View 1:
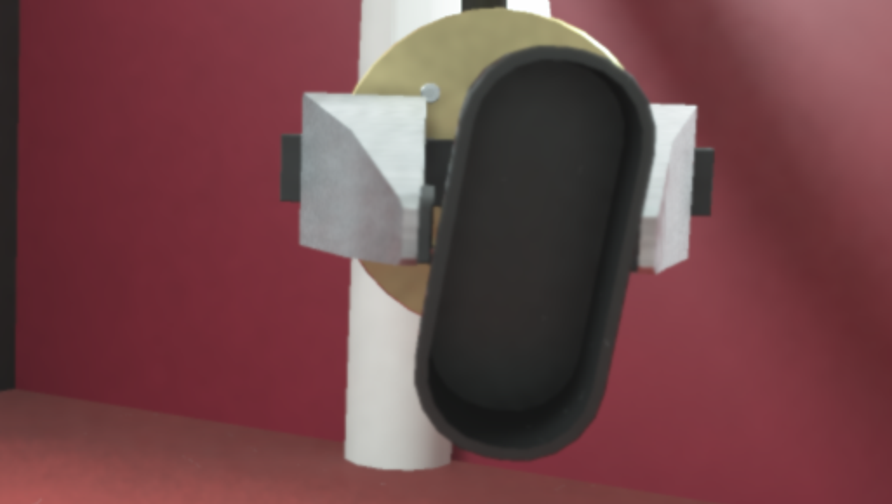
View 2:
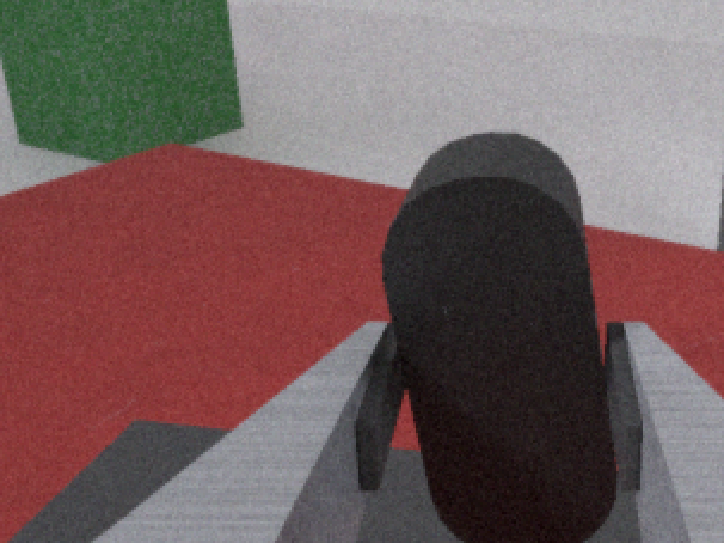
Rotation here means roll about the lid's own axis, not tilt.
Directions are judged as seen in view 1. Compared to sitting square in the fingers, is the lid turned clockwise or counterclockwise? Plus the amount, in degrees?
9 degrees clockwise
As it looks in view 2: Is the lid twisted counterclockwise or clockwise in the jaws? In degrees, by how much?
9 degrees counterclockwise
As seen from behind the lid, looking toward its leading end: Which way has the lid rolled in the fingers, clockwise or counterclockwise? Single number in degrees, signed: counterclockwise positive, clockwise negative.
9
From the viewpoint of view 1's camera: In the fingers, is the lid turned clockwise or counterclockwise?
clockwise
